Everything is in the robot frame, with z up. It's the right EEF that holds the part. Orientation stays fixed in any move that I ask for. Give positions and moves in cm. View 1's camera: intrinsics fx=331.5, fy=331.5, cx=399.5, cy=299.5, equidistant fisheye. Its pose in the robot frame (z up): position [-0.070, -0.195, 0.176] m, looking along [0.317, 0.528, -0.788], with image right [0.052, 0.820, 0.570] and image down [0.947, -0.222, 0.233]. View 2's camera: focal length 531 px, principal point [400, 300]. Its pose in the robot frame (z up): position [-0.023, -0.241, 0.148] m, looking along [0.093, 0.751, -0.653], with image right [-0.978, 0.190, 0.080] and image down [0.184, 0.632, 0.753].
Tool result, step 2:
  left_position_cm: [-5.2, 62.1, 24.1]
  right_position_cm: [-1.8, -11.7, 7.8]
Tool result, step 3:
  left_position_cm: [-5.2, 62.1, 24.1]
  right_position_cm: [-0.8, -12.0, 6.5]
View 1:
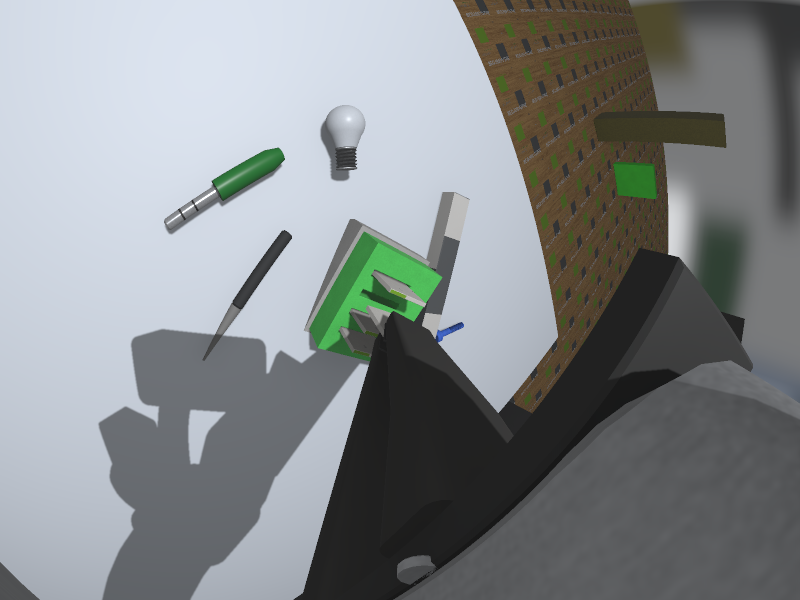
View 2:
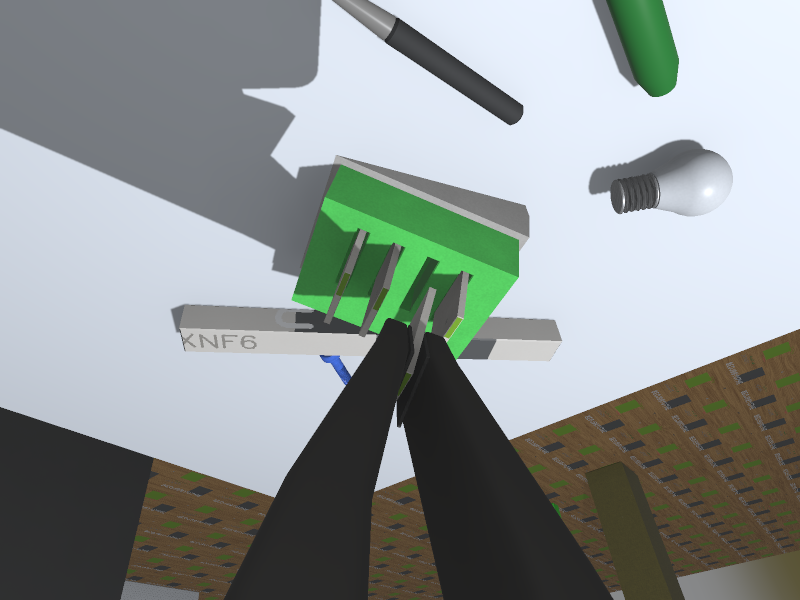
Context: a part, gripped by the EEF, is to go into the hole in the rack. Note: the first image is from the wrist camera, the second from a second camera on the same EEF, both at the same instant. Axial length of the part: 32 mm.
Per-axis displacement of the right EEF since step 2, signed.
[1.0, -0.3, -1.3]
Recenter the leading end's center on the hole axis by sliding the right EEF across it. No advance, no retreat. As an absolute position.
[-0.4, -11.5, 6.5]
